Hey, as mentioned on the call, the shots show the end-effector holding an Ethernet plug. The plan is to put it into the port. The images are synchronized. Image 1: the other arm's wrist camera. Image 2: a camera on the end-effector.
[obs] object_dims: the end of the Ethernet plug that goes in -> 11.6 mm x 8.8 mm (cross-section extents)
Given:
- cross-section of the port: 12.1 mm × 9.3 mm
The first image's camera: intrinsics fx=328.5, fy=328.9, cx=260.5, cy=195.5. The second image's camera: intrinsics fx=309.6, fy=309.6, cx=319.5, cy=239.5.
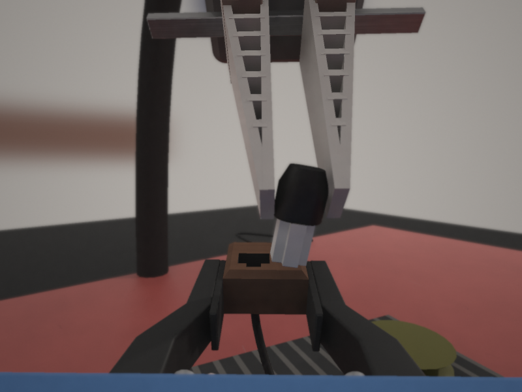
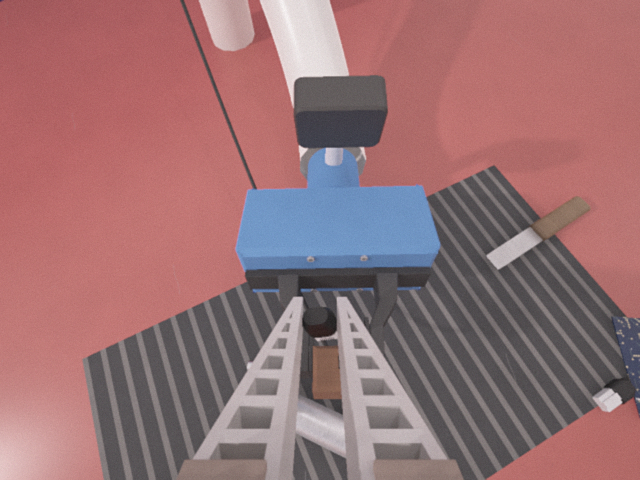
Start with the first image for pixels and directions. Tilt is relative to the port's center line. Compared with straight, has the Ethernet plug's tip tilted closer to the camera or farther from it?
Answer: Closer to the camera.

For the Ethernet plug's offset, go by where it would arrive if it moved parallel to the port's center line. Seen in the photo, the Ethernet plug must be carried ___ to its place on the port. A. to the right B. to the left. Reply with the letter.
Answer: B

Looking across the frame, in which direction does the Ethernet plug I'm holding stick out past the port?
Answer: To the right.

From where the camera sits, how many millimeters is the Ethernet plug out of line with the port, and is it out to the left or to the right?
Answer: 12 mm, to the right

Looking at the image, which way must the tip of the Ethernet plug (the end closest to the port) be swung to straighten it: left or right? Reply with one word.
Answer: right

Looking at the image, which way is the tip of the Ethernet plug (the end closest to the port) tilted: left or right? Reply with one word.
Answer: left

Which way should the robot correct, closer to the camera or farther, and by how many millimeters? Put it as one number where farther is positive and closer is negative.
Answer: +13 mm

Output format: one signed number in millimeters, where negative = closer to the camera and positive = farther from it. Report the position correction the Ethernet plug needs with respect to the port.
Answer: 13
